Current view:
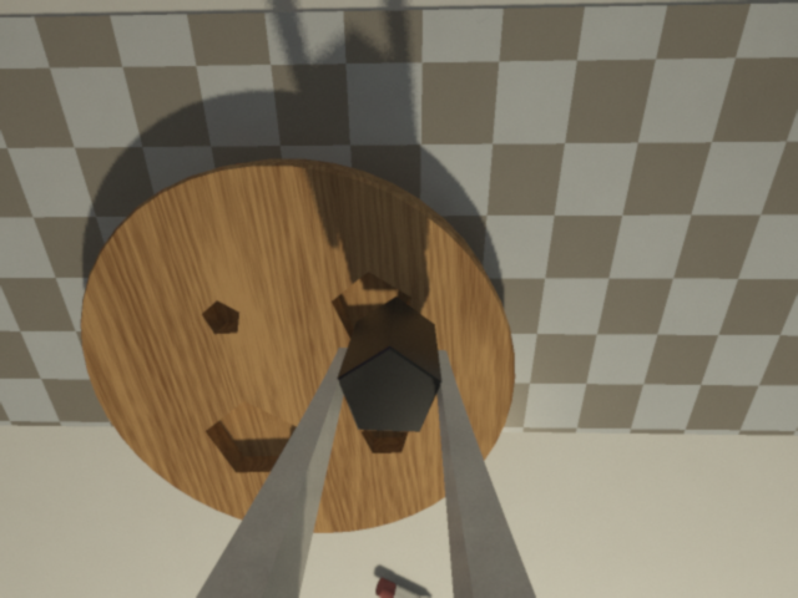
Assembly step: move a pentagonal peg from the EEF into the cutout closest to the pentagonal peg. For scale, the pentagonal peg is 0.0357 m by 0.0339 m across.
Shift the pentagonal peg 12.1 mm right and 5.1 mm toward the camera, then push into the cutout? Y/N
No. That move goes the wrong way. Swing the pentagonal peg's rear end 3° away from the camera, pivoting on its leading end. Twist it 5° counterclockwise, as seen from its rear end. Shift the pentagonal peg 12.1 mm left and 5.1 mm toward the camera. Then guide it straight in.
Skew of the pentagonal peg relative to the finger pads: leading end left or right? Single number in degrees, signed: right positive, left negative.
0
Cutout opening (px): (372, 311)
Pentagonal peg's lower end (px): (395, 333)
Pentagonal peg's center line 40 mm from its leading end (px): (390, 380)
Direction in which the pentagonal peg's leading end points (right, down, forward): [0.03, -0.34, 0.94]
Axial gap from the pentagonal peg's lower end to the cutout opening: 9.4 mm
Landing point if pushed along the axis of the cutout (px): (396, 324)
